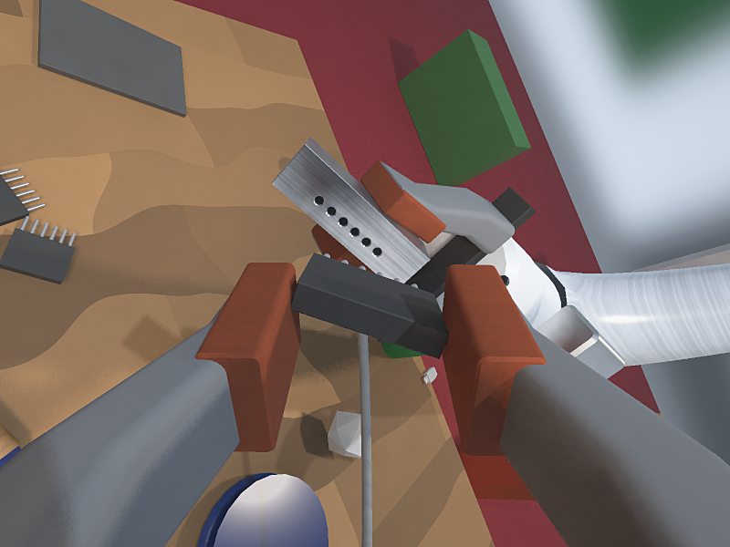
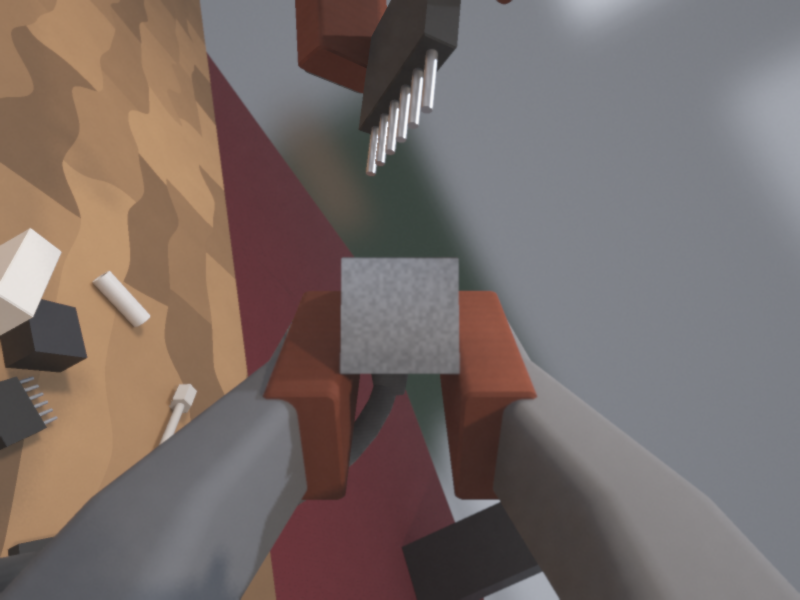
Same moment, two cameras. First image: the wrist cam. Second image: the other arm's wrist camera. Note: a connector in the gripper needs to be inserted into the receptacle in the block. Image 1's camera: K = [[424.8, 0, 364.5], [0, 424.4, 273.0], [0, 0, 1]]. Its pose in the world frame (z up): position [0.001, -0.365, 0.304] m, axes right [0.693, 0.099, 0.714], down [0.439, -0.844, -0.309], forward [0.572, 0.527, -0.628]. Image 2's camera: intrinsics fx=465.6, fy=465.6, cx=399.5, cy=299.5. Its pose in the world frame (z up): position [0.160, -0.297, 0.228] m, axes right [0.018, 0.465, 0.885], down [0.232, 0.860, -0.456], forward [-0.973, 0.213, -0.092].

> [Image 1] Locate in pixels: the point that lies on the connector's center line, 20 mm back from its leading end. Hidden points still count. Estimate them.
(370, 296)

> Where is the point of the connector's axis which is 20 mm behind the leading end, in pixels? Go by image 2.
(405, 54)

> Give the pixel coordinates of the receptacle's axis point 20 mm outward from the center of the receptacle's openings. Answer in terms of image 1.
(348, 251)

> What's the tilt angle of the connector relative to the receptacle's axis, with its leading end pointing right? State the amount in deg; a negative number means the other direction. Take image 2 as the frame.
-6

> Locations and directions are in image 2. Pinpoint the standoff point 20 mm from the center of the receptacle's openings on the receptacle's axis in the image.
(390, 183)

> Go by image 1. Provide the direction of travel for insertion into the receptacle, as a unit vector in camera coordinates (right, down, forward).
[-0.02, -0.43, 0.90]

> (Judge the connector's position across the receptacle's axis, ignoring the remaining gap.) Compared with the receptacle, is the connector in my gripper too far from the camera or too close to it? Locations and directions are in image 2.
It's too close to the camera.

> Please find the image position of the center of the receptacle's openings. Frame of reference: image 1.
(349, 227)

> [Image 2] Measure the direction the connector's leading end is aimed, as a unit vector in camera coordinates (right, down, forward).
[-0.10, 0.97, -0.22]

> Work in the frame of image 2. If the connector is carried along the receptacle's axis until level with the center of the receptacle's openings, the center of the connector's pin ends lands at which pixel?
(394, 276)

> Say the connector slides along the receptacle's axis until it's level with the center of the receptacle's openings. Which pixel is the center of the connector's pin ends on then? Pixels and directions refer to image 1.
(368, 239)

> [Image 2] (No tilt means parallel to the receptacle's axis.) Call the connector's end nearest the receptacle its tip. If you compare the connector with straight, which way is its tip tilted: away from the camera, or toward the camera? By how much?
Toward the camera, 8 degrees

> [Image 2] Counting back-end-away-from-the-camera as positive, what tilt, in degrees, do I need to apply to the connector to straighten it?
-8 degrees

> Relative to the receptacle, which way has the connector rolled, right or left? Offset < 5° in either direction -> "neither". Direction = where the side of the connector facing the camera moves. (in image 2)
right

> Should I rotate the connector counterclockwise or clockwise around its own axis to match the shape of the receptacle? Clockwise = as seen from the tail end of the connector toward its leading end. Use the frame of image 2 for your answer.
clockwise

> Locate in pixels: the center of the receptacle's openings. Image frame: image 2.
(389, 281)

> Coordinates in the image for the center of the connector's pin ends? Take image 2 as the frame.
(394, 145)

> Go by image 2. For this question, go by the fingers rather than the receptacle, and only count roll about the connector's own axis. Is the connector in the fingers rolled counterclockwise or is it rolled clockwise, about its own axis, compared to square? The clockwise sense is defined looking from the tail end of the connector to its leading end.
clockwise

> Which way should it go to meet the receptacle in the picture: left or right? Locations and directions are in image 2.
Left

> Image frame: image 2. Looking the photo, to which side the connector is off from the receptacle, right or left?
Right

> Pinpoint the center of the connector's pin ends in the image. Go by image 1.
(370, 272)

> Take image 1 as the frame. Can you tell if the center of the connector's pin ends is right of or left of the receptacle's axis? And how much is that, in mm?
6 mm right

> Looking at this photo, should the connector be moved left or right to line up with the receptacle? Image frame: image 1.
It should be moved left.
